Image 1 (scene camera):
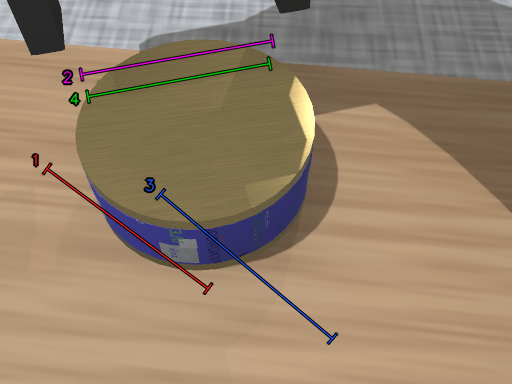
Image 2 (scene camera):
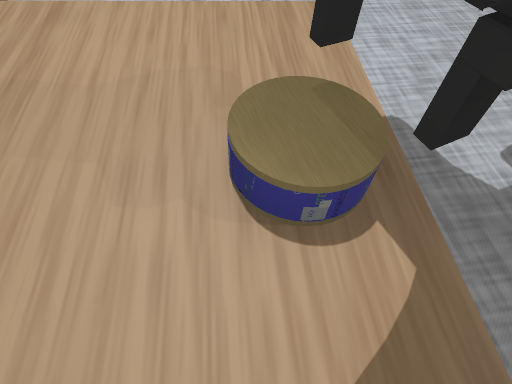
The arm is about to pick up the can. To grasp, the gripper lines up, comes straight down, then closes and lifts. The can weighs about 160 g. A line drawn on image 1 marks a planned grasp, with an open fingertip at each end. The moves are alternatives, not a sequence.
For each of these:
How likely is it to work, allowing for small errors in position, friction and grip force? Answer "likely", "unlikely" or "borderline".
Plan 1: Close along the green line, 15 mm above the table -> unlikely
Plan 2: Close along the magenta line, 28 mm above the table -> unlikely
